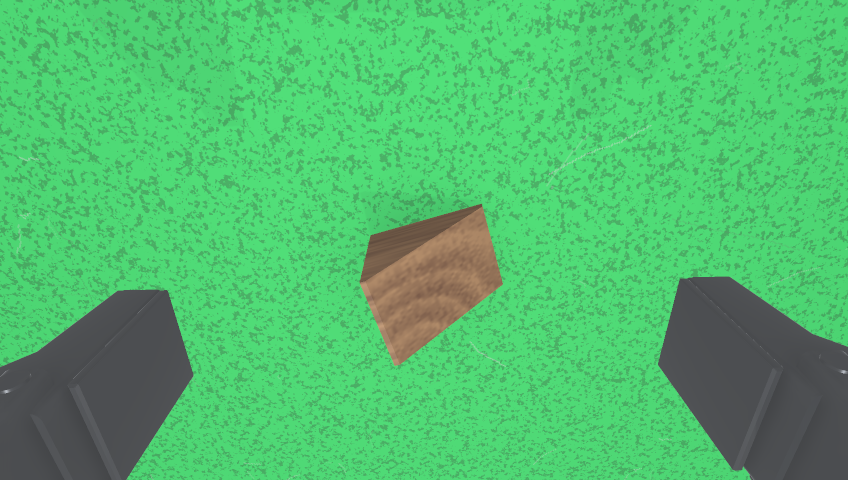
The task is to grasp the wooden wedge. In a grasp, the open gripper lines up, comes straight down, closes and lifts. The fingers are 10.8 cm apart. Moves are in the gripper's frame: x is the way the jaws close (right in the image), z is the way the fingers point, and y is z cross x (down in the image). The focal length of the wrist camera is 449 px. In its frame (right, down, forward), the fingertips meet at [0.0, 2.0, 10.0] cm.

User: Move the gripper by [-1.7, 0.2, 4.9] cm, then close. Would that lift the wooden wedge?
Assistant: No
